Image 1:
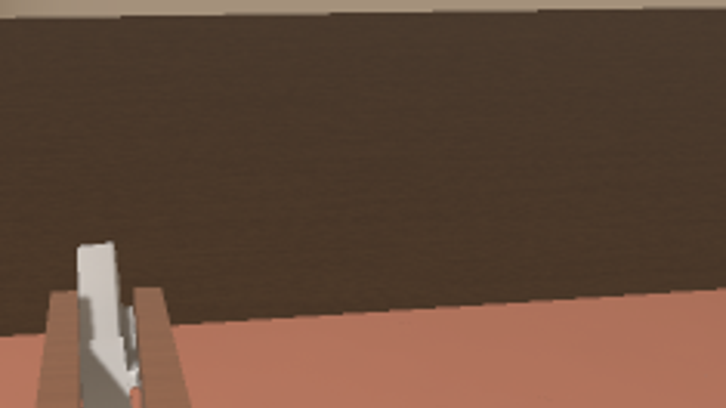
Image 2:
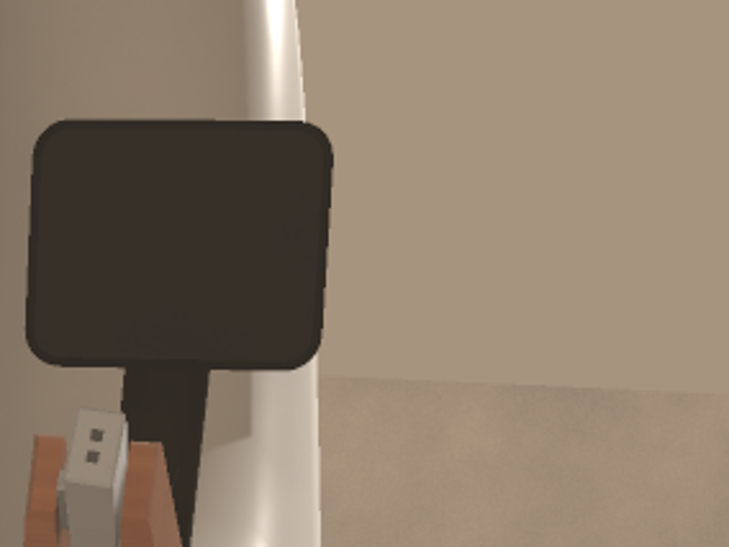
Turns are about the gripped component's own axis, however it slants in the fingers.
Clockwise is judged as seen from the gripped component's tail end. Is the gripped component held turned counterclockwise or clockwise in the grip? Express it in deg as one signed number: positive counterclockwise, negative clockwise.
4.3
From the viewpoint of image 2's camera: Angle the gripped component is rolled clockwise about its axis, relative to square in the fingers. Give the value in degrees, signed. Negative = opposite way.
4.3
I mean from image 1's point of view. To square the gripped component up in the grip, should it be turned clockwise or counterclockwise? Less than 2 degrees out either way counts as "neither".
Clockwise
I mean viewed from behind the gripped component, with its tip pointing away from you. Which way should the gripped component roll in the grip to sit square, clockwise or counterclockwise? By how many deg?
Clockwise, 4.3 degrees
